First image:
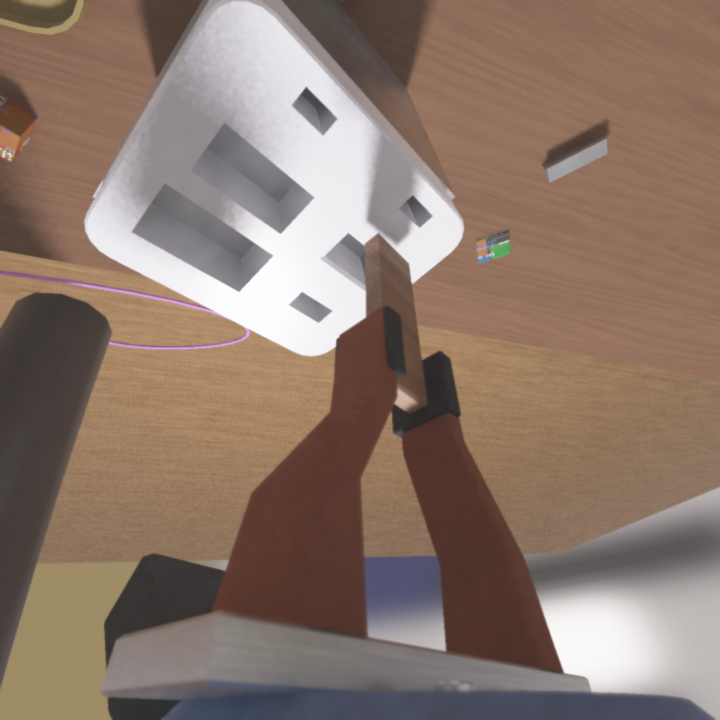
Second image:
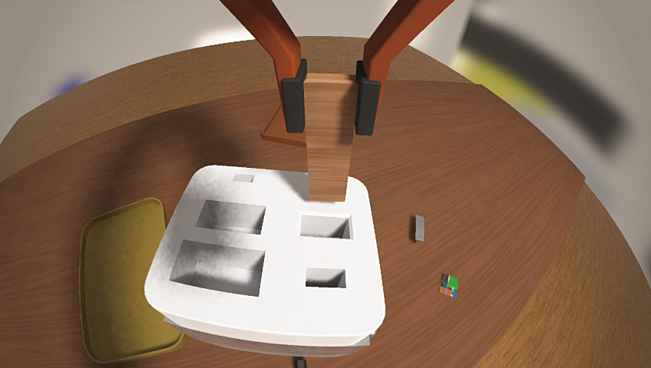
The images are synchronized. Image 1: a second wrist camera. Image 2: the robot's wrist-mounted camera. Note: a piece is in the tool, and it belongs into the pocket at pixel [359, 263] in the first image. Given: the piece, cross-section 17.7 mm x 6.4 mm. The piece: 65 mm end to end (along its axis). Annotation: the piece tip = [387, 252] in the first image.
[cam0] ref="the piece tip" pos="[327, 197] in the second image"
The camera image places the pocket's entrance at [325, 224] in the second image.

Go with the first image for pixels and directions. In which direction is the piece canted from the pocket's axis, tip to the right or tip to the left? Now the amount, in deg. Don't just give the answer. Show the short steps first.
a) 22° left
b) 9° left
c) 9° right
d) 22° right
Tip at [387, 252]
50 mm back along its center line: [395, 354]
If it were straight, that would be at [421, 352]
The difference has a component of 25.8 px to the left
At about 3.5 px/mm, that's 25.8 / 3.5 = 7.4 mm
Its back end leans asin(7.4 / 50) = 9° that way, so its tip points to the right
=> c

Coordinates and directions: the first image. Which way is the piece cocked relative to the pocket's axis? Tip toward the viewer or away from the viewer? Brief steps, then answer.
Tip at [387, 252]
50 mm back along its center line: [395, 354]
If it were straight, that would be at [421, 352]
The difference has a component of 4.5 px toward the viewer
At about 2.21 px/mm, that's 4.5 / 2.21 = 2.0 mm
Its back end leans asin(2.0 / 50) = 2° that way, so its tip points away from the viewer
=> away

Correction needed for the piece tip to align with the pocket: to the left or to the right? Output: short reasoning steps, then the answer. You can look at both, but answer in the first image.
Tip at [387, 252], pocket at [359, 263]
Gap along the axis ≈ 6.4 mm
Pushed straight in, it lands at [383, 242]
Its miss has a component of 29.7 px to the right
Scale that way ≈ 2.62 px/mm
Offset = 29.7 / 2.62 = 11.3 mm
=> left

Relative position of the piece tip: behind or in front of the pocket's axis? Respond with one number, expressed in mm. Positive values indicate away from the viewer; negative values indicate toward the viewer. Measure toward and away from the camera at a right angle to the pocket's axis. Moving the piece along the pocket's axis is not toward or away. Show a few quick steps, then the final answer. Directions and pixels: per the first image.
The first image: tip at [387, 252], pocket at [359, 263]
The second image: tip at [327, 197], pocket at [325, 224]
Let g be the gap along the axis, d the offset away from the first image's camera, and s the offset to the right in the first image
s ≈ 11.3 mm
In the first image it looks -1.4 mm out along the axis: 0.6 g + 0.8 d - 0.04 s = -1.4
In the second image it looks 14.0 mm out along the axis: 0.61 g - 0.27 d + 0.75 s = 14.0
Solving: g = 6.4 mm, d = -6.0 mm
=> -6.0
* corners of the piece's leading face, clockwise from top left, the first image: [367, 242], [377, 234], [406, 262], [396, 269]
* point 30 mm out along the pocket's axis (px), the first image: [372, 316]
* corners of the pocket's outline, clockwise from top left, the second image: [301, 212], [348, 216], [350, 237], [300, 233]
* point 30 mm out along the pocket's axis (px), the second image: [334, 180]
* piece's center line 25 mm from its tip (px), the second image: [328, 162]
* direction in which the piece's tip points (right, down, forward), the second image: [-0.01, 0.65, 0.76]
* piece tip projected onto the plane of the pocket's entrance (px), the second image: [326, 205]
